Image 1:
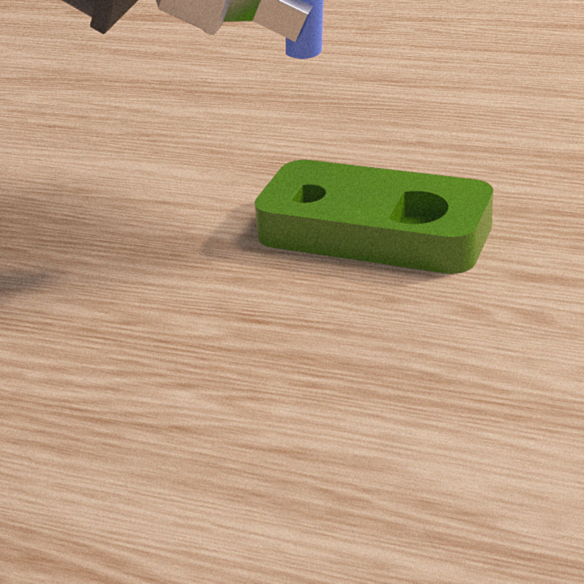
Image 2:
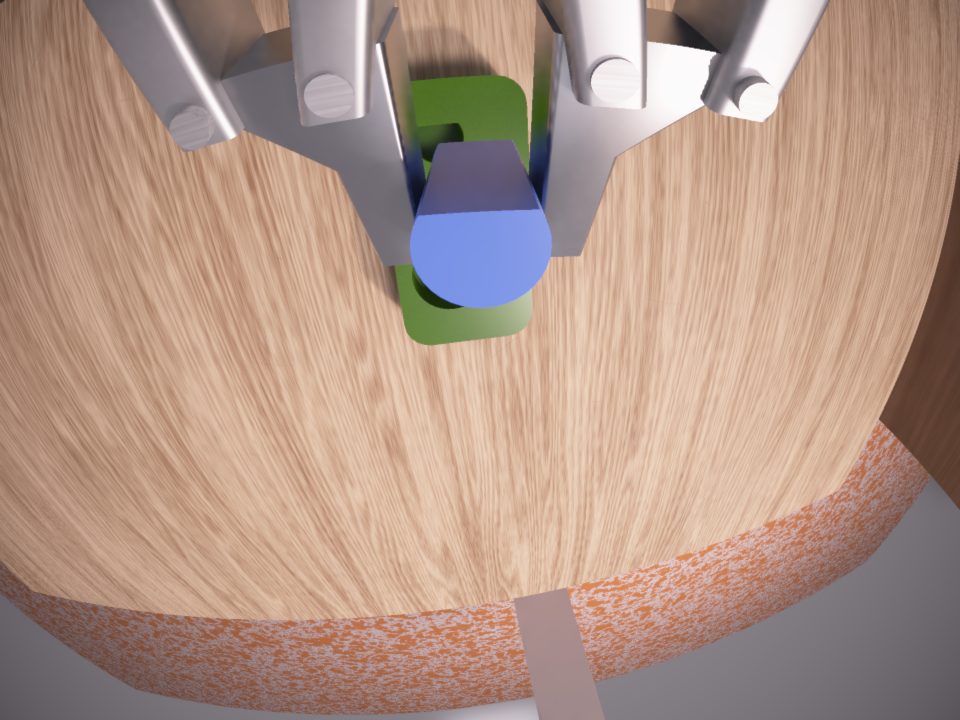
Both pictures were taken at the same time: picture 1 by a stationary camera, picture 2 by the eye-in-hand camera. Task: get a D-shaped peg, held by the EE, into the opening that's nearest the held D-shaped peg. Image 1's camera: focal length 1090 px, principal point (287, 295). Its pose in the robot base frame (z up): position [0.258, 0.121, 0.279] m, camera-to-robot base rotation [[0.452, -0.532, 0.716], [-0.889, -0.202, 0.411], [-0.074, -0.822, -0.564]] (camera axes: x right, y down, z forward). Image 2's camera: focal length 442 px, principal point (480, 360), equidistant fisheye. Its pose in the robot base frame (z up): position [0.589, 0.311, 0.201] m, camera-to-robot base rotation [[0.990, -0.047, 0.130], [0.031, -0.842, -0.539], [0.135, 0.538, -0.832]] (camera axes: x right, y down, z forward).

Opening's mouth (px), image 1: (306, 193)
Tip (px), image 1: (302, 48)
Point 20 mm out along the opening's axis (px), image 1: (303, 148)
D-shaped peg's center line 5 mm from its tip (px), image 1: (302, 36)
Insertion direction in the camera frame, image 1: [0.07, 0.82, 0.56]
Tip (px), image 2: (476, 164)
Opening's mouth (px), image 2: (438, 138)
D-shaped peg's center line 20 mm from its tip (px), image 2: (478, 204)
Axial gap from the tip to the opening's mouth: 59.6 mm
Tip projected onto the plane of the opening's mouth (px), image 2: (450, 139)
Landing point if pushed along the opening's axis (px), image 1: (311, 189)

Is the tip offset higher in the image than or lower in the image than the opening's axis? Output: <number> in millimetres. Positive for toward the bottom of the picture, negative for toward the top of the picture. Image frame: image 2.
0.5

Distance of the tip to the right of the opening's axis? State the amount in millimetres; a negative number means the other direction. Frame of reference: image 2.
3.8

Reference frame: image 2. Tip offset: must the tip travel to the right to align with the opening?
No

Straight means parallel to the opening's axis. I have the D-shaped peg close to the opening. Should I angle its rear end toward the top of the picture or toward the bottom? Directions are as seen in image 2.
Top

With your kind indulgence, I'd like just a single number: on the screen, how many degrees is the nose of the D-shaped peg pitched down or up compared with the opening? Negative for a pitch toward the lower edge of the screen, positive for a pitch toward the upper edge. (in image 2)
+8°

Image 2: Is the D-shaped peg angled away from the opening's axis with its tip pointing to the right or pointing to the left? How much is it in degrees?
6 degrees right

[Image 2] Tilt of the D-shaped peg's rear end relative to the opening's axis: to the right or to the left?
Left
